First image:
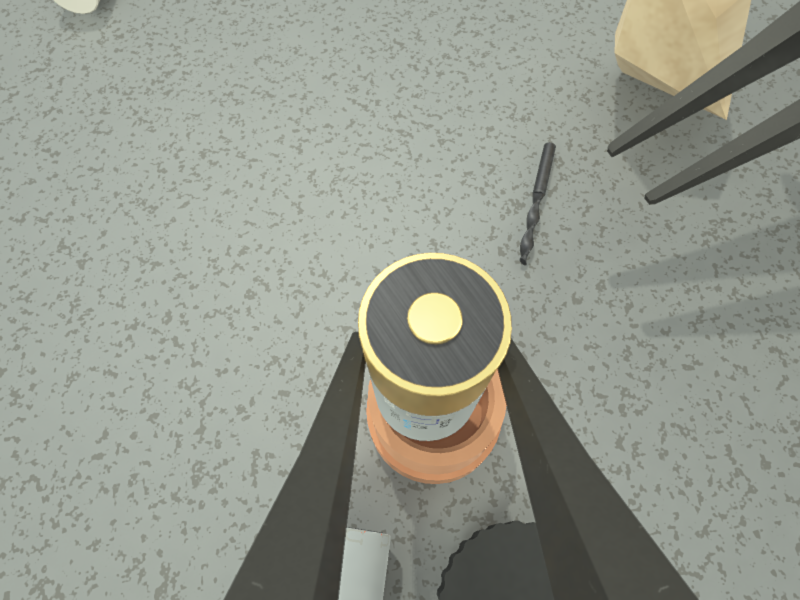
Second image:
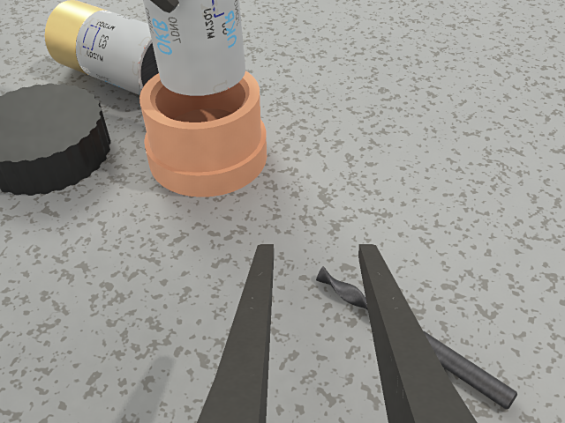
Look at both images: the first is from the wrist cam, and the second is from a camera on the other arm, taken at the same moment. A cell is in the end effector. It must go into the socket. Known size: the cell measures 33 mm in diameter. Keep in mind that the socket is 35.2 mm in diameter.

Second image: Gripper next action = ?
Move the cell 2.1 mm to the left and 3.3 mm nearer to the camera. Then slide it straight in.
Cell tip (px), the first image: x=425, y=388
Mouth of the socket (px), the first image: x=436, y=394
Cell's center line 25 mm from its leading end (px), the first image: x=428, y=367
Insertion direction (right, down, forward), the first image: [0.02, 0.44, 0.90]
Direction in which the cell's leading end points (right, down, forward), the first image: [0.02, 0.40, 0.92]
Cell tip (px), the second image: x=203, y=72
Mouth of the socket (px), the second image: x=200, y=92
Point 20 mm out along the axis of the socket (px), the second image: x=194, y=46
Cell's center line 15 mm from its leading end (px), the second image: x=197, y=36
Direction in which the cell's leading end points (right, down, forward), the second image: [0.04, 0.71, 0.70]
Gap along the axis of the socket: 6.6 mm
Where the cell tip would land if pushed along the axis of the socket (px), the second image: x=204, y=87
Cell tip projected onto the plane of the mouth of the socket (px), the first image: x=425, y=394

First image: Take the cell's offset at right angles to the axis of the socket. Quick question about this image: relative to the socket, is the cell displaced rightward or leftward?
It's displaced leftward.

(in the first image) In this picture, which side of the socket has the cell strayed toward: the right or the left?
It has strayed toward the left.
